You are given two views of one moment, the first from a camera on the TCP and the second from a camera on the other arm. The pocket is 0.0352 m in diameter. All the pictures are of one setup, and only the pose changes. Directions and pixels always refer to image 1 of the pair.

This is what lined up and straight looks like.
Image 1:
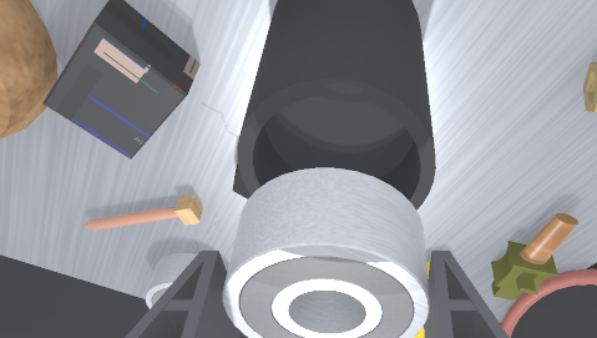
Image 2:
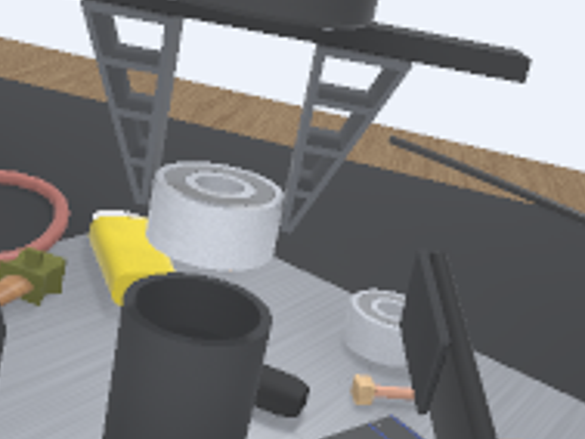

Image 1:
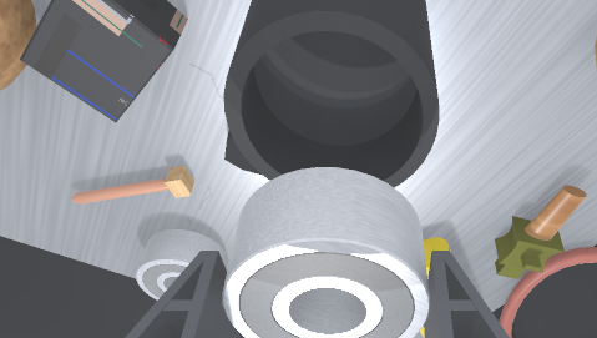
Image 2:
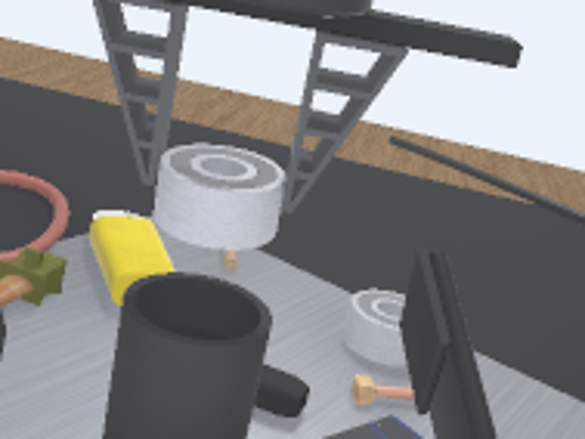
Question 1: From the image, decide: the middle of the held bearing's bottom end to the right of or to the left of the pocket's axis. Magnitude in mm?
1.4 mm right
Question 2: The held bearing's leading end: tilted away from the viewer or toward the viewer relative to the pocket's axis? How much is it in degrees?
3 degrees away
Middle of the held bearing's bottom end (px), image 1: (331, 242)
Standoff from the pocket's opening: 21.5 mm

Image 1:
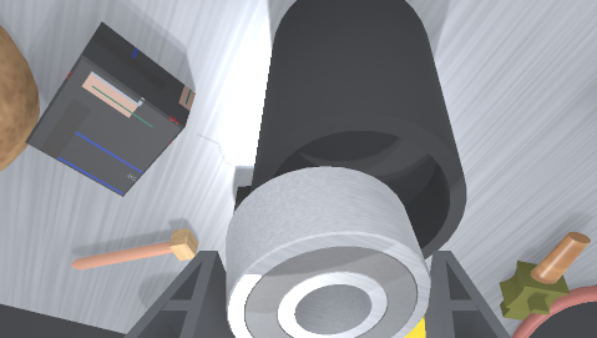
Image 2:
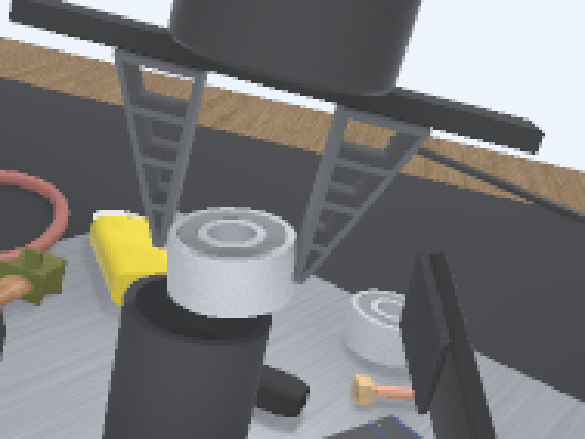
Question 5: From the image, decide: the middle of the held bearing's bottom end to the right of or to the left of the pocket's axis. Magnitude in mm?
7.6 mm left
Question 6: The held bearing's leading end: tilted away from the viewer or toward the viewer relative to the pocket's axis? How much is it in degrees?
3 degrees away
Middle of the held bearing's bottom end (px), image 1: (320, 245)
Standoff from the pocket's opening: 6.9 mm

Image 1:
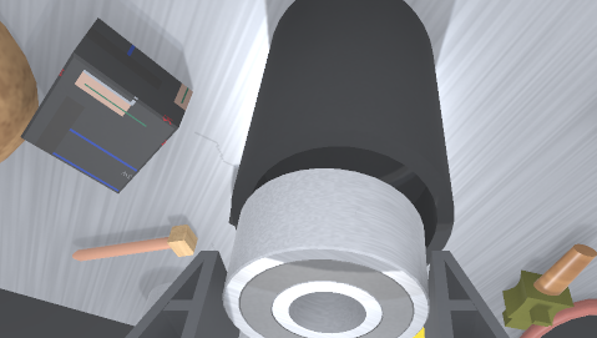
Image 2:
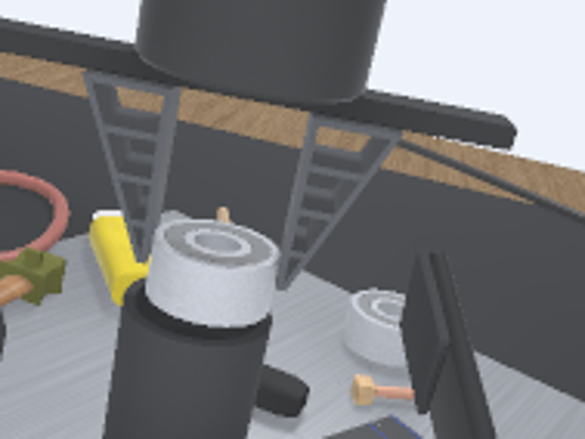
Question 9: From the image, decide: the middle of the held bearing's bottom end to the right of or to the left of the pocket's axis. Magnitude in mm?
1.9 mm left
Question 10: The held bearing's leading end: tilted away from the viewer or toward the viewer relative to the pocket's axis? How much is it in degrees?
2 degrees toward
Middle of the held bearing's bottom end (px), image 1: (332, 240)
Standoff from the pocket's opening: 3.0 mm

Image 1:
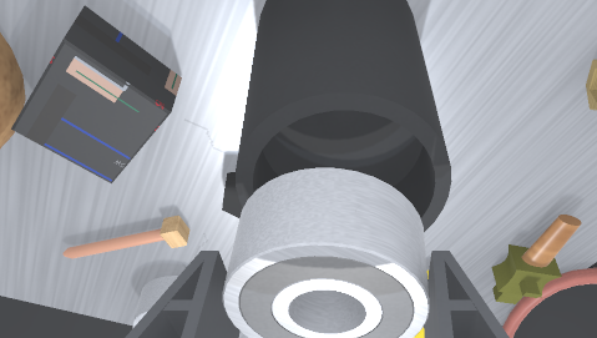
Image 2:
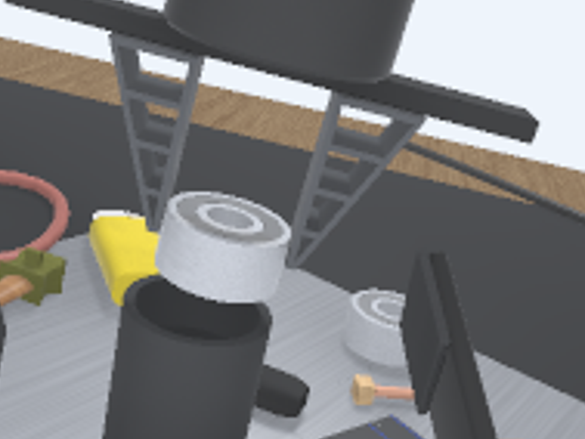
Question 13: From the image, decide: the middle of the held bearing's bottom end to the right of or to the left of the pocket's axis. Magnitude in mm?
2.8 mm left
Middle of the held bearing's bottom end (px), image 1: (332, 241)
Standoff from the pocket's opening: 10.1 mm

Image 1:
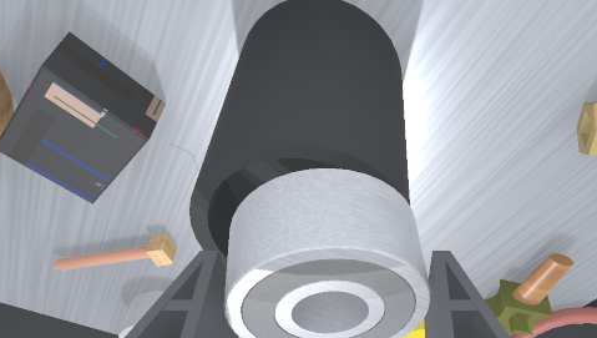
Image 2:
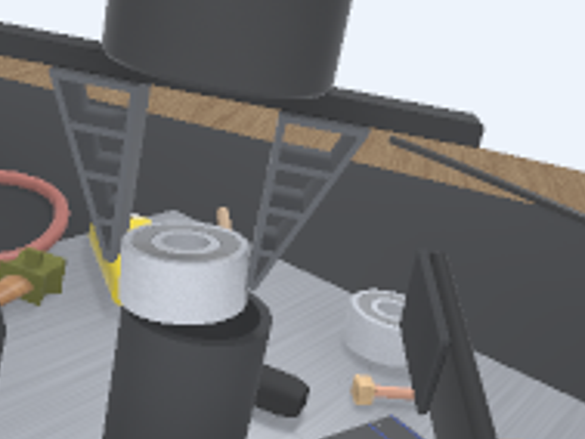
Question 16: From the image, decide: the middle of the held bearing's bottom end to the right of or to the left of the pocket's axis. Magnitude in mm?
4.3 mm right
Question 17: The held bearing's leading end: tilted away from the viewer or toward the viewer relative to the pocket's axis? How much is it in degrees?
2 degrees toward
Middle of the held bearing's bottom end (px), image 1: (325, 240)
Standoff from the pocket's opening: 2.3 mm
